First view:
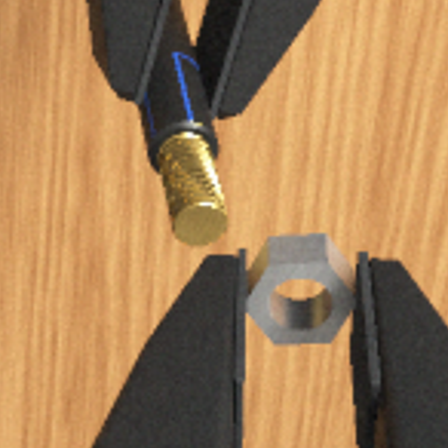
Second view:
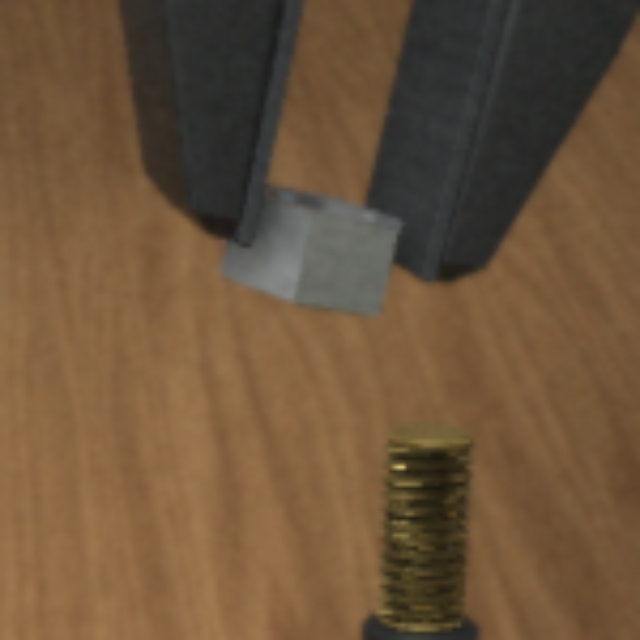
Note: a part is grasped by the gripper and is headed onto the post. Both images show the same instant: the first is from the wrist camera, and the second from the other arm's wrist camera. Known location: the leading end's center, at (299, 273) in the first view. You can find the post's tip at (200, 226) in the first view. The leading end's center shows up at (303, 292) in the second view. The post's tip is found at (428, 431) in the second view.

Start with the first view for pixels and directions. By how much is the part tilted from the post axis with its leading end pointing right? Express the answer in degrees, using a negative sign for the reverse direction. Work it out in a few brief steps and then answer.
Leading end at (299, 273)
10 mm back along its center line: (301, 320)
If it were straight, that would be at (315, 326)
The difference has a component of 12.6 px left
At about 7.97 px/mm, that's 12.6 / 7.97 = 1.6 mm
Its rear end leans asin(1.6 / 10) = 9° that way, so its leading end points right
So: +9
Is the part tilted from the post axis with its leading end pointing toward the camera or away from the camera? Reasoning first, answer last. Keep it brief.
Leading end at (299, 273)
10 mm back along its center line: (301, 320)
If it were straight, that would be at (315, 326)
The difference has a component of 8.0 px toward the camera
At about 5.58 px/mm, that's 8.0 / 5.58 = 1.4 mm
Its rear end leans asin(1.4 / 10) = 8° that way, so its leading end points away from the camera
So: away
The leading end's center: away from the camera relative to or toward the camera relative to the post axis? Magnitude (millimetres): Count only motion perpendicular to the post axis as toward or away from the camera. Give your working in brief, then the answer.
The first view: leading end at (299, 273), post at (200, 226)
The second view: leading end at (303, 292), post at (428, 431)
Let g be the gap along the axis, d the offset away from the first view's camera, and s the offset to the right in the first view
s ≈ 11.1 mm
In the first view it looks 9.0 mm out along the axis: 0.65 g + 0.76 d - 0.04 s = 9.0
In the second view it looks 10.4 mm out along the axis: 0.98 g + 0.15 d - 0.11 s = 10.4
Solving: g = 11.5 mm, d = 2.6 mm
So: away, 2.6 mm
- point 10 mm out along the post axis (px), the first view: (212, 274)
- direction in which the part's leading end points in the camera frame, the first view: [0.02, -0.62, 0.78]
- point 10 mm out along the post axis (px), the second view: (434, 308)
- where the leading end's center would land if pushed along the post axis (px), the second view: (300, 436)
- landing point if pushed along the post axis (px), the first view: (282, 219)
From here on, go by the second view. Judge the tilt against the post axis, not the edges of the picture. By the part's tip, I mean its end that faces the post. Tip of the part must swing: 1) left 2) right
2
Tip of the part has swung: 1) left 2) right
1
